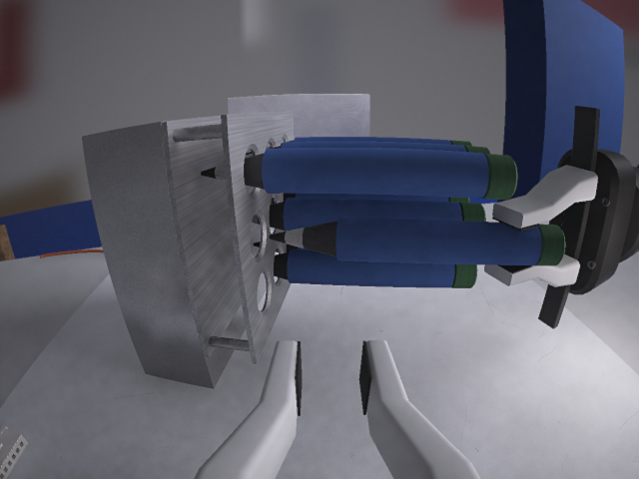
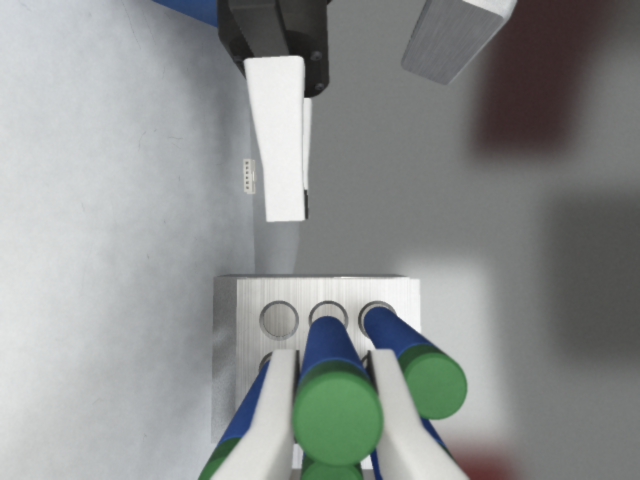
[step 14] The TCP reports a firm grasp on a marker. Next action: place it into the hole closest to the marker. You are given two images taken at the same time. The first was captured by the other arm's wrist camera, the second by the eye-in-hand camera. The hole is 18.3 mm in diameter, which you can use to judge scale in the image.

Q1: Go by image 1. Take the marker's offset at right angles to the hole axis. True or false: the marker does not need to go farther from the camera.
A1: True

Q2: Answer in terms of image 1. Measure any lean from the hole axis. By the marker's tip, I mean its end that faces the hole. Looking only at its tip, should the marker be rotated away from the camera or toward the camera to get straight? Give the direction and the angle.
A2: Toward the camera, 3°

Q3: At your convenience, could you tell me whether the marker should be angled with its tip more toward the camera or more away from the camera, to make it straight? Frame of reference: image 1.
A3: Toward
